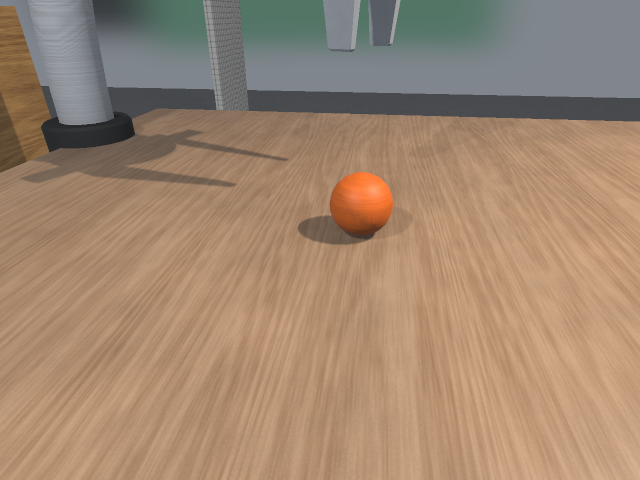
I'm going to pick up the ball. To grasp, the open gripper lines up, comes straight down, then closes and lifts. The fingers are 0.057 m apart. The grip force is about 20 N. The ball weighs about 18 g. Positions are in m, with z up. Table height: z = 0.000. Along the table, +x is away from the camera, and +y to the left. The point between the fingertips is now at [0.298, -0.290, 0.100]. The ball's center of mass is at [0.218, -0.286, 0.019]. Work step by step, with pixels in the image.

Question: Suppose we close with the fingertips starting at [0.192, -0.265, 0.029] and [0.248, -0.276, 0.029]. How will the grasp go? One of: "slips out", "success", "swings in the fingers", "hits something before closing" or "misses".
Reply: Open fingertips: [327, 207] and [342, 172]
Their height above the table: 0.029 m
Way in: clear.
The fingers overlap it by 0.008 m from their tips.
They meet a corner or a slope.
That's too steep for friction to hold.
Answer: slips out
